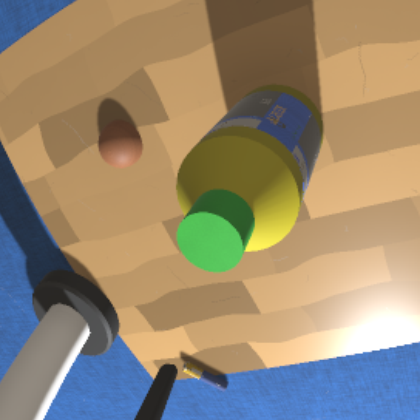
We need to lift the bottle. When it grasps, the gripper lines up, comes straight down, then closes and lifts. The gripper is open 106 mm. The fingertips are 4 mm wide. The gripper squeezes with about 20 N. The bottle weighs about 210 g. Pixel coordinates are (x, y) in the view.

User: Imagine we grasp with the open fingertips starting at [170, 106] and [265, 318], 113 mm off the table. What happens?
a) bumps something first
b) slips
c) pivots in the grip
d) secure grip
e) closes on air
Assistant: d
